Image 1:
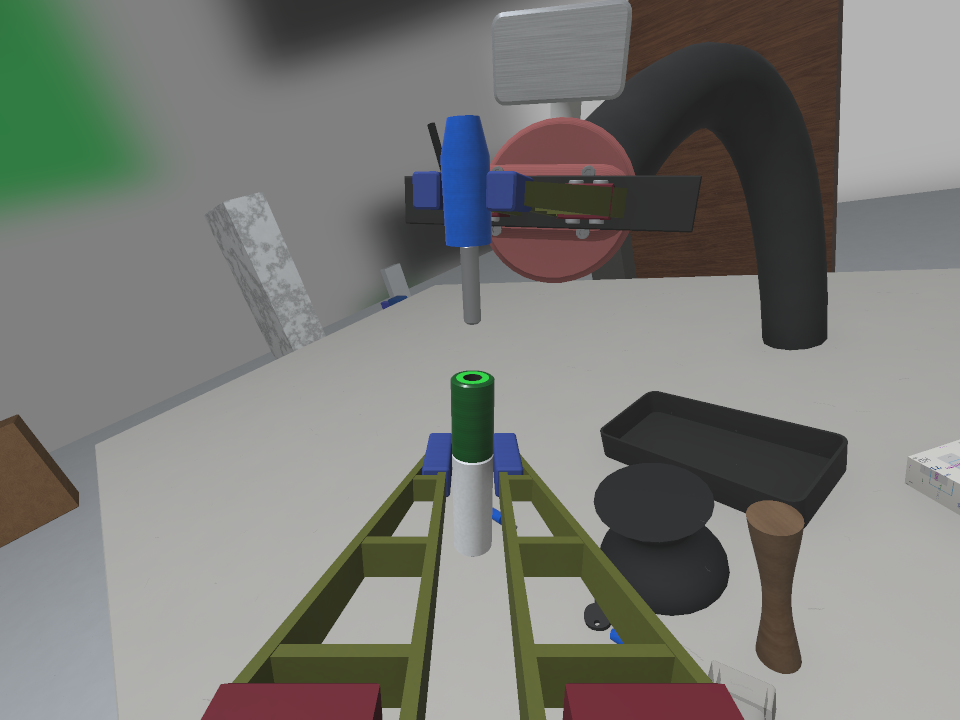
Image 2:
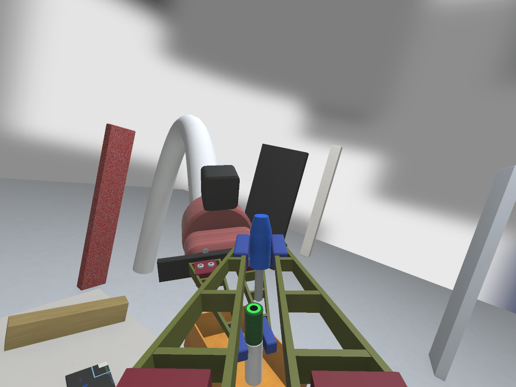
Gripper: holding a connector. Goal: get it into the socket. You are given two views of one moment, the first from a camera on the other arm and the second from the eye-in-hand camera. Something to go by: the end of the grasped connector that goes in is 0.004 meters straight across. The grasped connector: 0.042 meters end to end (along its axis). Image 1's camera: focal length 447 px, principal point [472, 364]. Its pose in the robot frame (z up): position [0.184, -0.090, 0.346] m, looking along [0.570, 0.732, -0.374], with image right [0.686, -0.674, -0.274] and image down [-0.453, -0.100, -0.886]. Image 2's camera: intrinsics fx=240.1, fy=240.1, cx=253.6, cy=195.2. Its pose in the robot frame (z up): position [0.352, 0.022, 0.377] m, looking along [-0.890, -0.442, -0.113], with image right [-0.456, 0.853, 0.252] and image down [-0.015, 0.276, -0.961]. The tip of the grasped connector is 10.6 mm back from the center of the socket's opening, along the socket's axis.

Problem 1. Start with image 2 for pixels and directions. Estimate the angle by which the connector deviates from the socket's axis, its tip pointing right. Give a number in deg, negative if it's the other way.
-1
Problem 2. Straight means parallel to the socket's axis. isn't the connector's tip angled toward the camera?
yes
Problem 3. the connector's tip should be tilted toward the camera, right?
no
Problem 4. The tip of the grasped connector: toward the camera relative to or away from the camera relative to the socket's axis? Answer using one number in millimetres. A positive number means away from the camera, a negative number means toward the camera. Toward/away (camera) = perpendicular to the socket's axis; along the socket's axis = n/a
-7.2
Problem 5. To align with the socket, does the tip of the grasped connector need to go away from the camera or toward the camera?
Away
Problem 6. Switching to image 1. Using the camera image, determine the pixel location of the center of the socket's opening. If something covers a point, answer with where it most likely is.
[472, 377]
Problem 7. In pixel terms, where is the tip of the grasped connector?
[472, 322]
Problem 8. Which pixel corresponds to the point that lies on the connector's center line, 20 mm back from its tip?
[468, 233]
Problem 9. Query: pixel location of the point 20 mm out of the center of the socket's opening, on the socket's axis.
[472, 288]
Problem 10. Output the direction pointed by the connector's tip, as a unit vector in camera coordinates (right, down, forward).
[0.04, 0.92, 0.39]
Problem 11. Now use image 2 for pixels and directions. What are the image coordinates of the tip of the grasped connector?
[258, 299]
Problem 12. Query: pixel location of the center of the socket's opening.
[253, 308]
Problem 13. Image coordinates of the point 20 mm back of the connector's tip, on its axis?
[259, 261]
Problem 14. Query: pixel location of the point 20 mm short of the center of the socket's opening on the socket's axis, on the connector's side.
[253, 274]
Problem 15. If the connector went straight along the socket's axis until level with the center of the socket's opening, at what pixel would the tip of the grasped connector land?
[258, 318]
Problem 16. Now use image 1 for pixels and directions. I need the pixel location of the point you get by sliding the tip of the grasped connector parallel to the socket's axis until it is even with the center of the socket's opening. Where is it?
[472, 365]
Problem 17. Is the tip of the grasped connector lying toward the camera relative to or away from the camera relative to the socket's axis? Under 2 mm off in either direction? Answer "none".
Away
